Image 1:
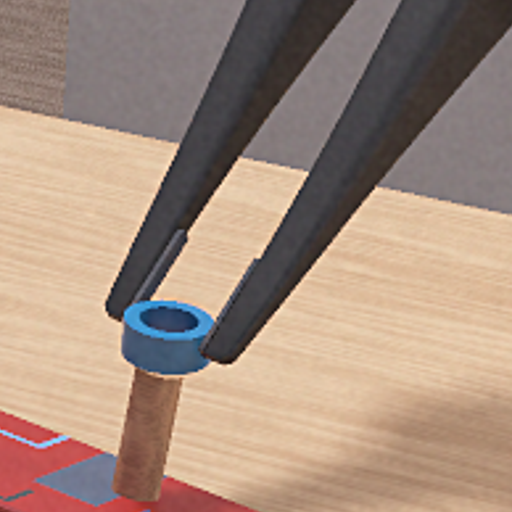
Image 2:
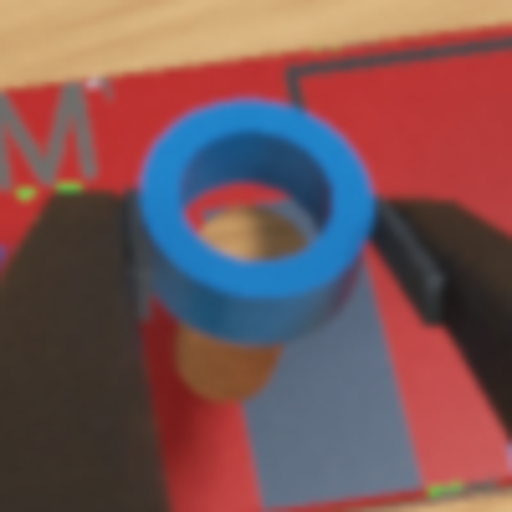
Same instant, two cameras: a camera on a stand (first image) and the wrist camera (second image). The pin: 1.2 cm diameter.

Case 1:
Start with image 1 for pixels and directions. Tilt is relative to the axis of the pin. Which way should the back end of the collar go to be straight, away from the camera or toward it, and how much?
Away from the camera, 9 degrees.
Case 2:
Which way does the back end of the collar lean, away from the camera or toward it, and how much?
Toward the camera, 9 degrees.
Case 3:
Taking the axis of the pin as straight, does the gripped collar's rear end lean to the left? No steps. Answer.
yes
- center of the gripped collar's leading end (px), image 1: (165, 355)
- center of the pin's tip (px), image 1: (159, 370)
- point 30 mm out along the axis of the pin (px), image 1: (183, 253)
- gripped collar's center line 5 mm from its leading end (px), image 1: (167, 336)
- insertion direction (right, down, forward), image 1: [-0.18, 0.97, 0.15]
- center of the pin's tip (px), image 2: (252, 260)
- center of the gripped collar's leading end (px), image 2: (248, 246)
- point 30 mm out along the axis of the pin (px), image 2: (288, 140)
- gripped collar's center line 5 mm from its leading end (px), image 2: (252, 219)
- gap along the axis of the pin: 4.1 mm
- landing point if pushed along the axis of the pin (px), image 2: (244, 260)
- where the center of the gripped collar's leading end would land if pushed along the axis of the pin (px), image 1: (162, 371)
